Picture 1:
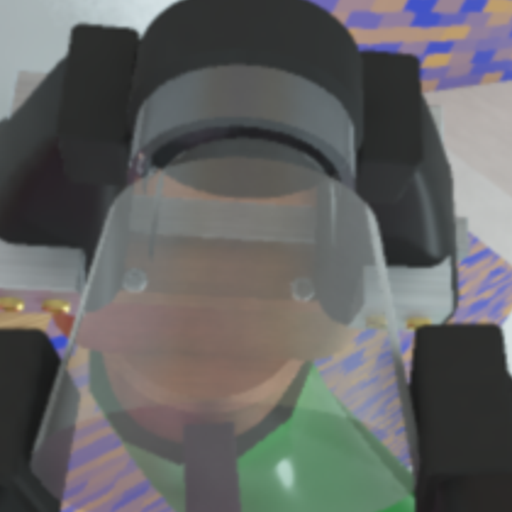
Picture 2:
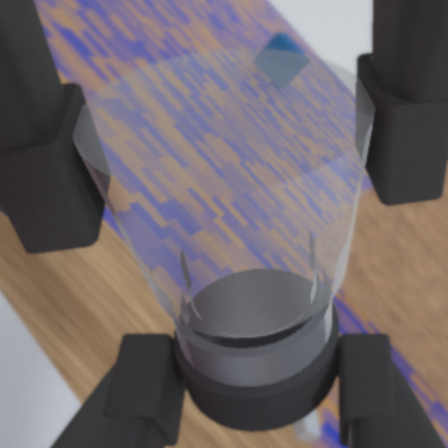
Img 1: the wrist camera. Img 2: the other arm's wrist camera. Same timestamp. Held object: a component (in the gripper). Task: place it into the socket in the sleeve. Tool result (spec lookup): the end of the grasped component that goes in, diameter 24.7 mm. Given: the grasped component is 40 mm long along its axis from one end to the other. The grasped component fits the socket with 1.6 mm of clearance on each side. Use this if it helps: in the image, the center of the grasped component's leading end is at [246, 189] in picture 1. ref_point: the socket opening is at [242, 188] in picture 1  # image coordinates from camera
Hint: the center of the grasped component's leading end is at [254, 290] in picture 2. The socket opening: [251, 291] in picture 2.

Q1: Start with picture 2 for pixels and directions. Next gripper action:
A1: It's lined up and straight, so guide it straight in.

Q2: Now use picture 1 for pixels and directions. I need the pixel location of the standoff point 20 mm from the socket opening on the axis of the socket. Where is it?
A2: [233, 317]

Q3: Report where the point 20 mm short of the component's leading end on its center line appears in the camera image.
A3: [239, 319]

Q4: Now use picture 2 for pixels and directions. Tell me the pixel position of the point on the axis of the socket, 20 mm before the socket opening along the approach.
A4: [238, 211]

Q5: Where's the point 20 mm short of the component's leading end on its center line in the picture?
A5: [242, 210]

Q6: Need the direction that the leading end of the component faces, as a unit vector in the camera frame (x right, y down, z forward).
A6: [0.02, 0.76, 0.65]

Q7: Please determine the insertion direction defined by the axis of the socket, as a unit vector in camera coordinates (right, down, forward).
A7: [0.02, 0.76, 0.65]

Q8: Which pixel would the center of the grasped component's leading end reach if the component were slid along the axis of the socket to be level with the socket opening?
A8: [254, 291]

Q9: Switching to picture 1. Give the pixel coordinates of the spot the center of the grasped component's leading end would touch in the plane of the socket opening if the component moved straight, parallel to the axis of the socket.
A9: [246, 188]
